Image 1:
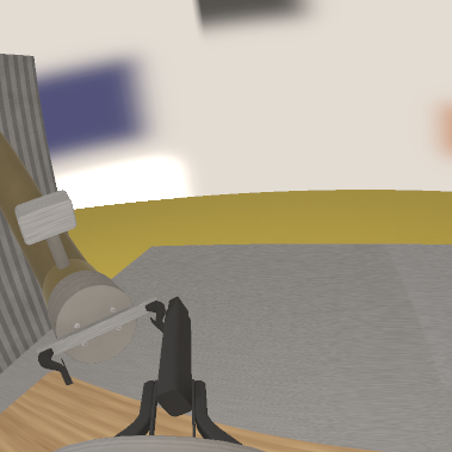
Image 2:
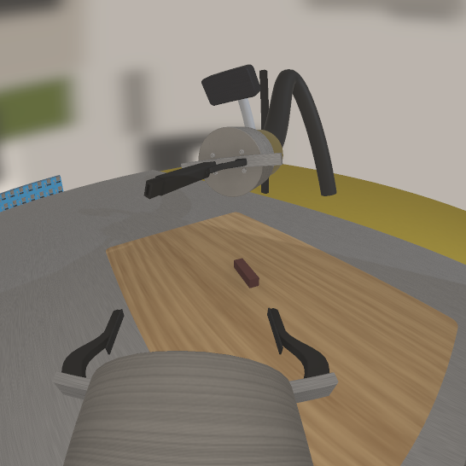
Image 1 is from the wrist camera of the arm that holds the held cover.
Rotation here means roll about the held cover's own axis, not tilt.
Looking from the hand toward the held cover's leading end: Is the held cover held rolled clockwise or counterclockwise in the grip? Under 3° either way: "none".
counterclockwise

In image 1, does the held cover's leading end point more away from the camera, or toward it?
away

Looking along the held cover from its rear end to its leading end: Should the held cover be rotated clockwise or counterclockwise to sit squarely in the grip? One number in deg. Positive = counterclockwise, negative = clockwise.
-30
